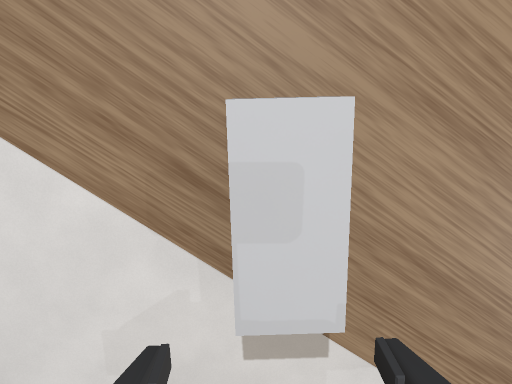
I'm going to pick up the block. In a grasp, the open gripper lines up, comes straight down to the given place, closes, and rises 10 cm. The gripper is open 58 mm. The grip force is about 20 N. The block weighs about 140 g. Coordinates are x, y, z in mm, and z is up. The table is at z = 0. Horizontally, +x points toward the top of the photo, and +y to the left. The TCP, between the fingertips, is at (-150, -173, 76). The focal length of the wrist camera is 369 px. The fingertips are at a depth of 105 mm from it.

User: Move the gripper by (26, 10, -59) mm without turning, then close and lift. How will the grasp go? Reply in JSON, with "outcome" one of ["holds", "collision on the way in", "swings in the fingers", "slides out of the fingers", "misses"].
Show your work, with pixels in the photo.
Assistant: Open fingertips: (172, 208) and (310, 204)
Their height above the table: 17 mm
Way in: a finger hits the block at (320, 210).
Answer: {"outcome": "collision on the way in"}

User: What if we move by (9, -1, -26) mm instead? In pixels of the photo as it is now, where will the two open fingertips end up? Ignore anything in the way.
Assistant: (186, 282) and (353, 278)

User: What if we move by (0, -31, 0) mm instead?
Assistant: (281, 353) and (482, 347)

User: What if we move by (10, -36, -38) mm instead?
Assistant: (285, 264) and (438, 260)

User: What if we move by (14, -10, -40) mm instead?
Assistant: (215, 250) and (367, 246)

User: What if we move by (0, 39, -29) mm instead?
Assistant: (78, 301) and (240, 297)

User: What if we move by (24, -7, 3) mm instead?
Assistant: (188, 282) and (409, 276)

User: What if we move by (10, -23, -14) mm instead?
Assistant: (252, 296) and (436, 290)

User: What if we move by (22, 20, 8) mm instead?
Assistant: (79, 303) and (313, 296)
